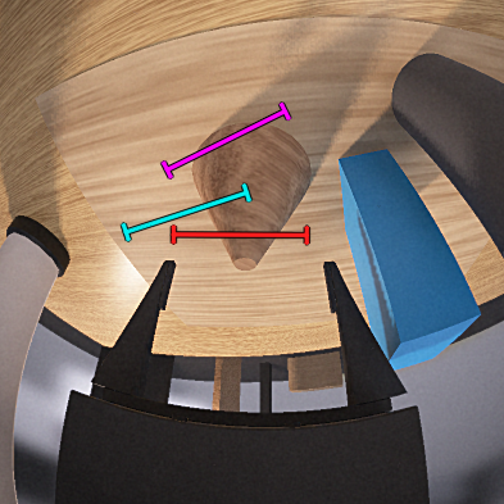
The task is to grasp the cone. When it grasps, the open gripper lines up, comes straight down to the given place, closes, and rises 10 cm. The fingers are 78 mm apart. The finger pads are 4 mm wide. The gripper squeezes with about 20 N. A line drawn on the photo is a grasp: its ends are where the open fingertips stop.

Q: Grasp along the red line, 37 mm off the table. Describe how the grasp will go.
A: It slips out as the fingers close.
